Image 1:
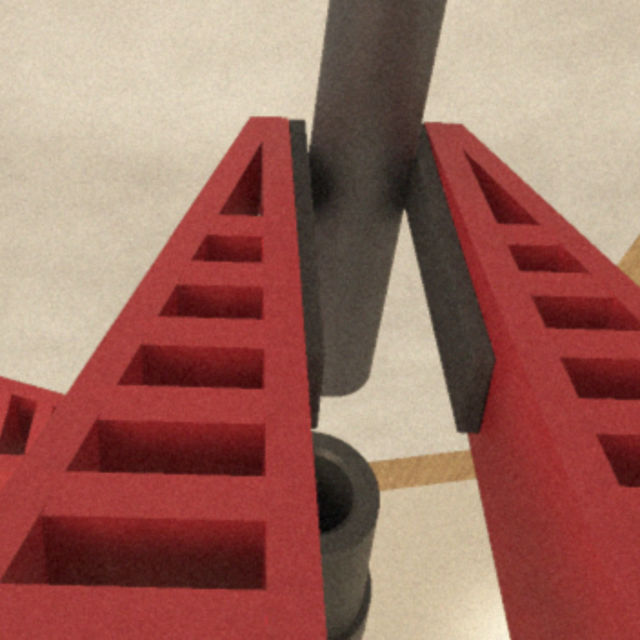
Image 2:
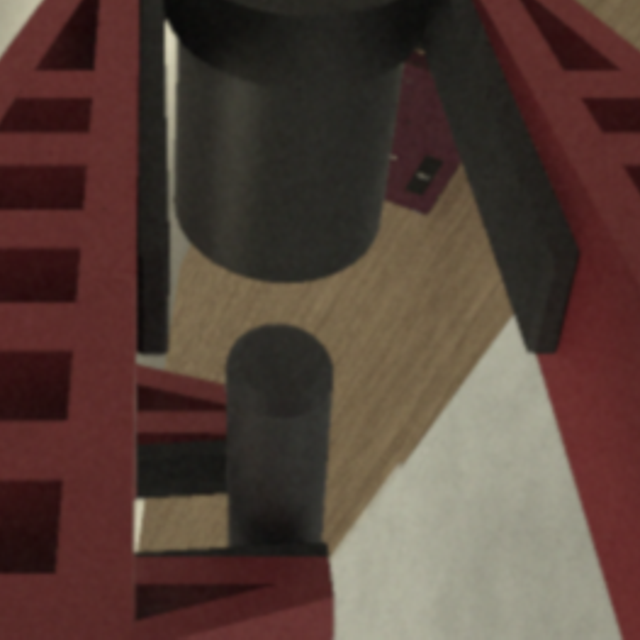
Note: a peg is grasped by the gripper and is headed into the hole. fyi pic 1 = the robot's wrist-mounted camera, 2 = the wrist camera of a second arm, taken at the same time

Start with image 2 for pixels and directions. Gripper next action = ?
Tilt the peg's tail end 2.4° left and 3.0° to the near side, pivoting on its leading end. Move the peg 2 mm left and 1 mm to the near side. Then slide it straight in.
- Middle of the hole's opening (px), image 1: (310, 489)
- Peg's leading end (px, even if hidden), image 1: (324, 369)
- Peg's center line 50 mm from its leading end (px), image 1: (373, 82)
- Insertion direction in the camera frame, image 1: [-0.04, 0.83, 0.55]
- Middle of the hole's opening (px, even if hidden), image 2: (276, 204)
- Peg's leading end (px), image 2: (279, 361)
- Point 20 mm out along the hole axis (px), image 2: (266, 324)
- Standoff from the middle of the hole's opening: 27 mm
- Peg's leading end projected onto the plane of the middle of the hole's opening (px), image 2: (294, 201)
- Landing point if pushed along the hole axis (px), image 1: (312, 478)
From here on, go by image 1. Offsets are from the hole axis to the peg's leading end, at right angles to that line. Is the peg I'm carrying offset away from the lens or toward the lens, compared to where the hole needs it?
It's offset away from the lens.
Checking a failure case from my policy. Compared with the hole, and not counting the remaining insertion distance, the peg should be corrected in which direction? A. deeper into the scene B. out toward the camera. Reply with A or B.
B
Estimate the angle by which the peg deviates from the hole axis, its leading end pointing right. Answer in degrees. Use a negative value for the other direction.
-2.2
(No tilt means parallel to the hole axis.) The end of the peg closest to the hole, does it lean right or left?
It leans left.
